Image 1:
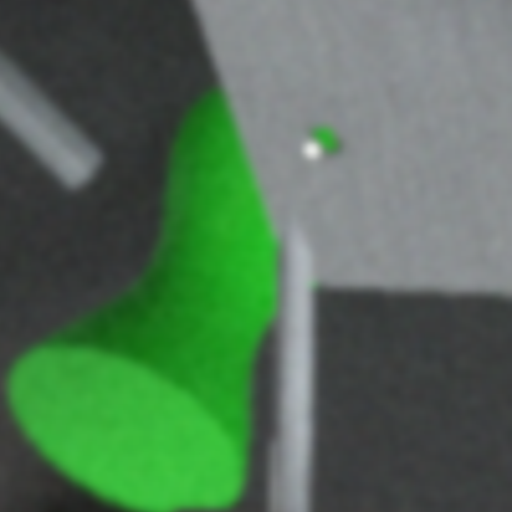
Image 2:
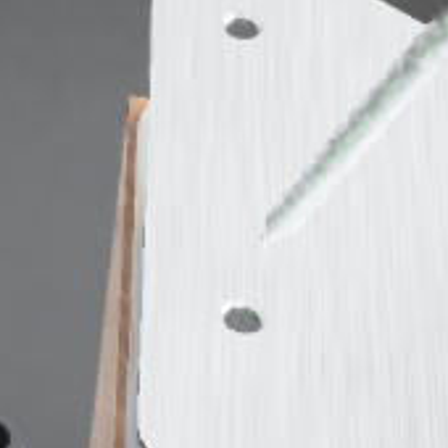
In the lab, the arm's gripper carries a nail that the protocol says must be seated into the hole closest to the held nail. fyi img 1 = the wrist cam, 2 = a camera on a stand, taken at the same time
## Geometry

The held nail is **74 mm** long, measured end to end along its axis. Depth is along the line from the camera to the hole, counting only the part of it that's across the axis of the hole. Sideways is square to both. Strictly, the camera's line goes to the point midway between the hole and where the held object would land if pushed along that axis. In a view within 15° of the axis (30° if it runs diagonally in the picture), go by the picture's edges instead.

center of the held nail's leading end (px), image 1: (293, 218)
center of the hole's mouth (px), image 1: (324, 143)
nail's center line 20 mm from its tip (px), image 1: (291, 344)
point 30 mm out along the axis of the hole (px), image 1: (235, 300)
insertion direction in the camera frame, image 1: [0.35, -0.75, 0.56]
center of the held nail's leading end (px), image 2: (261, 244)
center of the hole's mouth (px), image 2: (242, 316)
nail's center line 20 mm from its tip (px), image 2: (340, 152)
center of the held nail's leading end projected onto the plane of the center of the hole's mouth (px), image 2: (248, 323)
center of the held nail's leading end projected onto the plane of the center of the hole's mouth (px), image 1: (330, 150)

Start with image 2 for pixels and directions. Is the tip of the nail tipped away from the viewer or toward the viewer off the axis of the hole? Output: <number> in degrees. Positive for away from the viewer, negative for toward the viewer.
+6

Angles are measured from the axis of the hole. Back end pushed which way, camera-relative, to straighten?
Away from the camera.

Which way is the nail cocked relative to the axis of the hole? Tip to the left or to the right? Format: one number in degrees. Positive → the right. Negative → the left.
-20

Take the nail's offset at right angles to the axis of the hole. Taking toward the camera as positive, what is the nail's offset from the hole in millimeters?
1 mm
